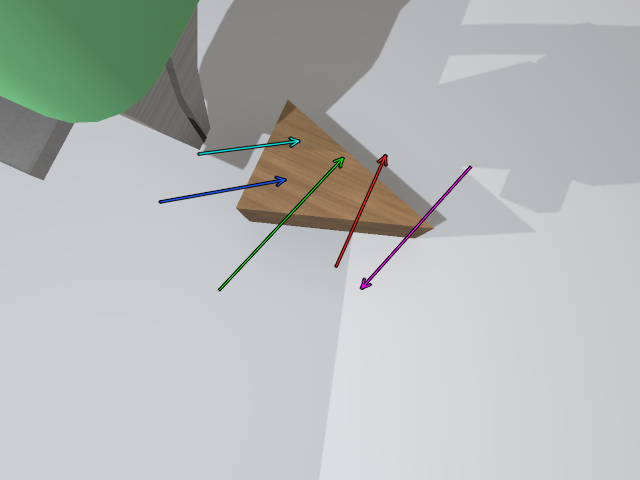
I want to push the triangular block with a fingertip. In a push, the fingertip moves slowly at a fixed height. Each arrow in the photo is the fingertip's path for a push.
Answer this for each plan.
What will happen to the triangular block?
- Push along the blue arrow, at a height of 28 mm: It slides along with almost no turn.
